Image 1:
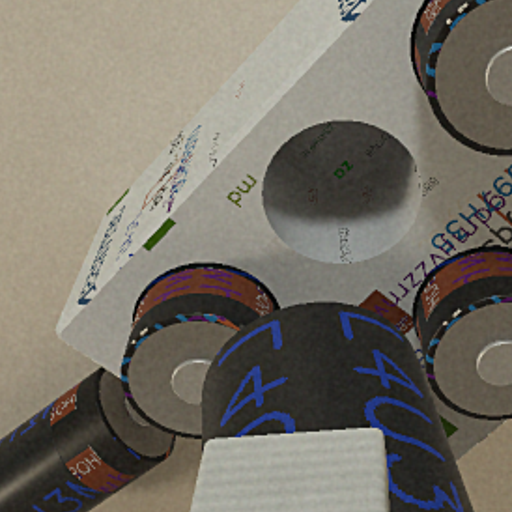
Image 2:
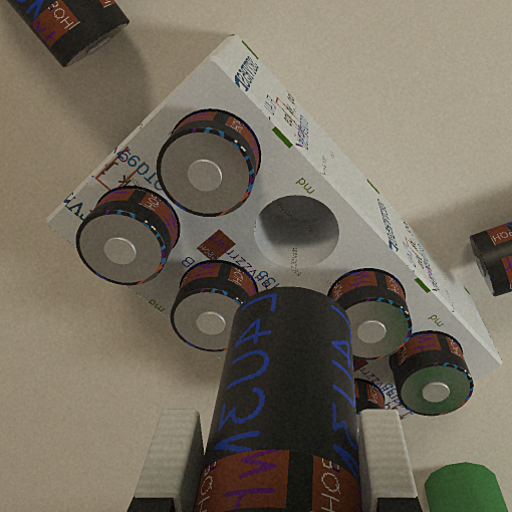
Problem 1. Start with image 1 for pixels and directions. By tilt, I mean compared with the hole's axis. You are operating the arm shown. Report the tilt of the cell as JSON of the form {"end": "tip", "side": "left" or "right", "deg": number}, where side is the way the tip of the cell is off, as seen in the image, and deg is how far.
{"end": "tip", "side": "left", "deg": 6}
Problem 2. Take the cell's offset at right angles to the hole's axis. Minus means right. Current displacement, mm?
7.0 mm
